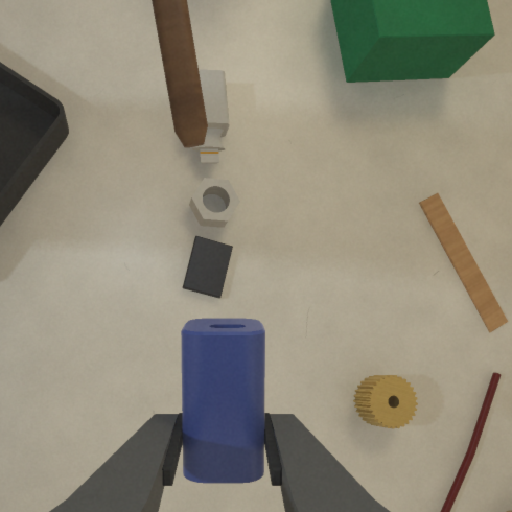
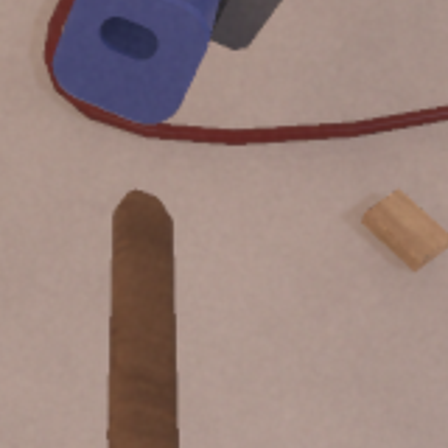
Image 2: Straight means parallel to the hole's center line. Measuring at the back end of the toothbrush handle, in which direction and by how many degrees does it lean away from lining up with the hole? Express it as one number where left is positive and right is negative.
-9°
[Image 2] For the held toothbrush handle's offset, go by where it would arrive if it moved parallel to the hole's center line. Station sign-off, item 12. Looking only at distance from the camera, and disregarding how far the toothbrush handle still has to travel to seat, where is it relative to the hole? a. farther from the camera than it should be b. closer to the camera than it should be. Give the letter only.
b
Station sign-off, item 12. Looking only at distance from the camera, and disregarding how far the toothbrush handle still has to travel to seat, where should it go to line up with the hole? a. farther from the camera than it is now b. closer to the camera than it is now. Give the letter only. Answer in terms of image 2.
a
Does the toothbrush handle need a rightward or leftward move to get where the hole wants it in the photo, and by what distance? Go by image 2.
Leftward, 8.7 mm
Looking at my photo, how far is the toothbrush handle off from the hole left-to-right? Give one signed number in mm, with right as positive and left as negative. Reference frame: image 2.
+8.7 mm
